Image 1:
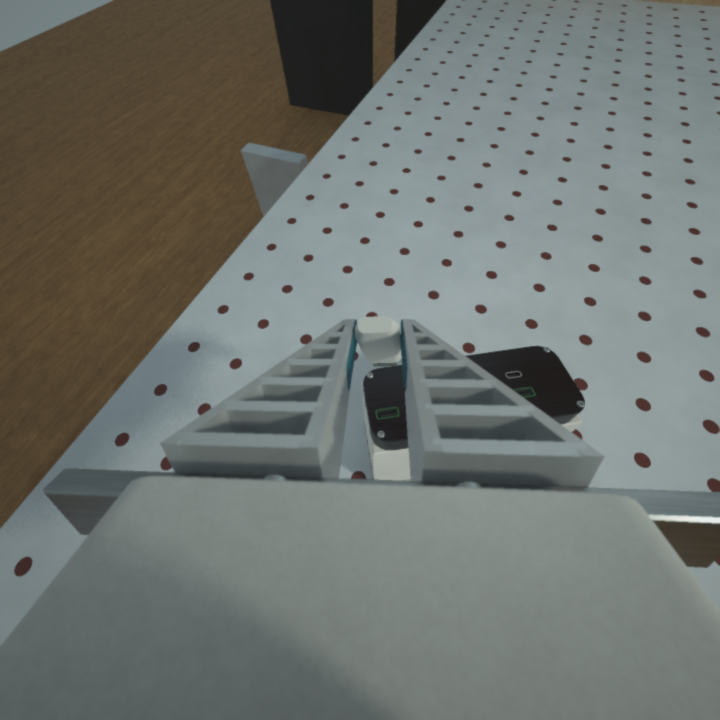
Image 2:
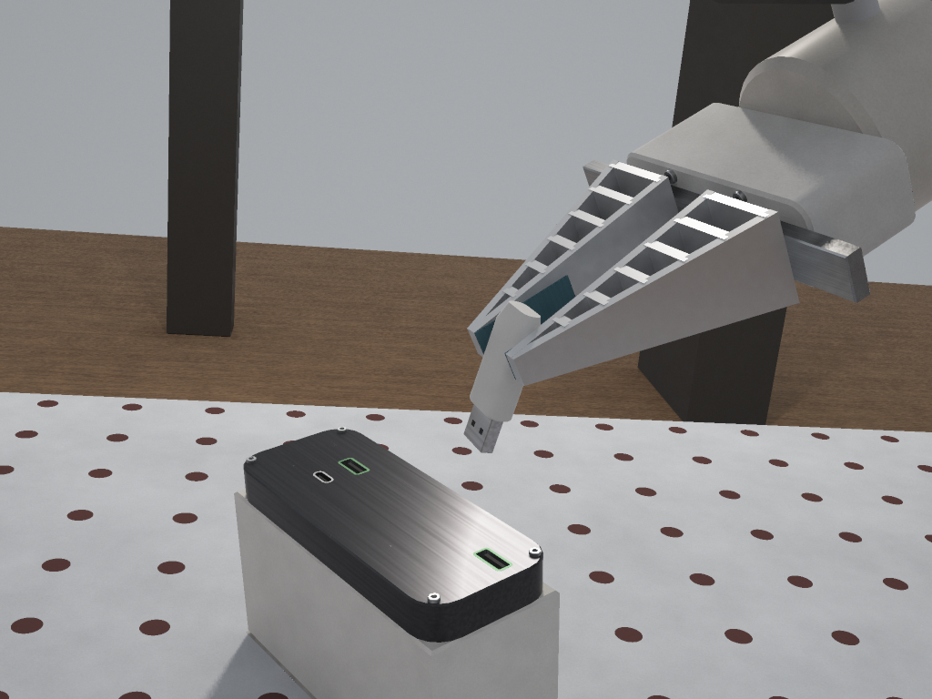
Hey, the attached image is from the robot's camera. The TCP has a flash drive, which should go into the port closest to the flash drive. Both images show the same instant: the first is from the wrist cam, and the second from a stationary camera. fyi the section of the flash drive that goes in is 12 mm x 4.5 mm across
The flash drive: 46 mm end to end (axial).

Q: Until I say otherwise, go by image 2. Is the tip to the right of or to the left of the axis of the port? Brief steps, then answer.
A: Tip at (477, 443), port at (492, 559)
Gap along the axis ≈ 44.5 mm
Pushed straight in, it lands at (479, 566)
Its miss has a component of 13.6 px to the left
Scale that way ≈ 3.06 px/mm
Offset = 13.6 / 3.06 = 4.4 mm
Answer: Left

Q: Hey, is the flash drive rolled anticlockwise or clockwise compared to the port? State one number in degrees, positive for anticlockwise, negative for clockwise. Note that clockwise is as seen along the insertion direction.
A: -11

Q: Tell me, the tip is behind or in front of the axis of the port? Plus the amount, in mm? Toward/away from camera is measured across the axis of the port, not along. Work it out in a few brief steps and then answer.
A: Image 2: tip at (477, 443), port at (492, 559)
Image 1: tip at (385, 362), port at (387, 413)
Let g be the gap along the axis, d the offset away from image 2's camera, and s the offset to the right in image 2
s ≈ -4.5 mm
In image 2 it looks 35.2 mm out along the axis: 0.84 g + 0.54 d = 35.2
In image 1 it looks -1.8 mm across the axis (right is positive): 0.9 d - 0.44 s = -1.8
Solving: g = 44.6 mm, d = -4.2 mm
Answer: 4.2 mm in front

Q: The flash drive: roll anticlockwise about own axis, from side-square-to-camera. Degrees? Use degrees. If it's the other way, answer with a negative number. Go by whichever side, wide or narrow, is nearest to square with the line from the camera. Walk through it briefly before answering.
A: Across its tip, its midline runs from (471, 443) to (483, 444)
Square to the camera, that would run from (470, 441) to (484, 446)
So it's rolled about 36° anticlockwise
Answer: 36

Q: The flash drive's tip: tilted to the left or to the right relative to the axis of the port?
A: Left

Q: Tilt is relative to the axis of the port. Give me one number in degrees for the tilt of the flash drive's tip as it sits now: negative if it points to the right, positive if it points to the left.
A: +18°

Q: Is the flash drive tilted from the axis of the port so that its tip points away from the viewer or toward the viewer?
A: Toward

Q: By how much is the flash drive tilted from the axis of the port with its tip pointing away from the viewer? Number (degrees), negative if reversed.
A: -4
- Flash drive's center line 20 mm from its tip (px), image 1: (381, 348)
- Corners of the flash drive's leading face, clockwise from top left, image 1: (373, 358), (397, 357), (397, 366), (373, 366)
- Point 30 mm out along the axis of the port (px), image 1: (388, 387)
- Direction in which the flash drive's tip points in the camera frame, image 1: [0.16, 0.31, 0.94]
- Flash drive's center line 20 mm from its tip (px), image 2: (497, 386)
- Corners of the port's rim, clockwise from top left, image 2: (475, 553), (486, 548), (510, 564), (499, 569)
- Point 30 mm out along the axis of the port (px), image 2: (492, 478)
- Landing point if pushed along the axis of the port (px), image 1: (384, 404)
